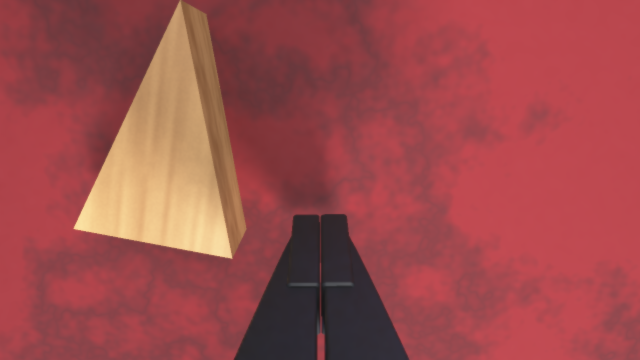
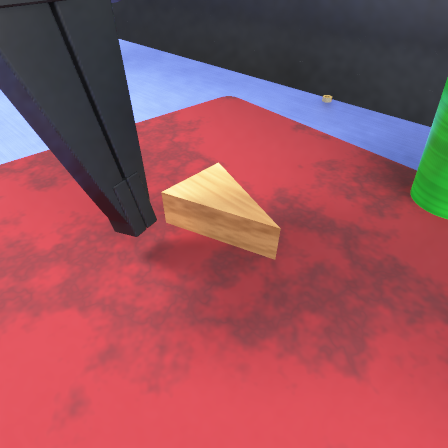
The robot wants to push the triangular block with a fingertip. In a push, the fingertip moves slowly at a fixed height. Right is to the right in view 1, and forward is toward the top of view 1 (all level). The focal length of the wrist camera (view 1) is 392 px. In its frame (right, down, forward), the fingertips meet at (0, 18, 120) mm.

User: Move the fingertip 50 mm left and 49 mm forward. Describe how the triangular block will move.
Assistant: It slides, and turns counterclockwise by about 20° (seen from above).

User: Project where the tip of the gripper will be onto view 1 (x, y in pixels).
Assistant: (137, 70)

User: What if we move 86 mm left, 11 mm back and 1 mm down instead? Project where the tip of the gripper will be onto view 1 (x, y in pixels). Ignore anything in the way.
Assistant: (50, 269)

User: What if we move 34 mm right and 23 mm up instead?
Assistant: (457, 273)
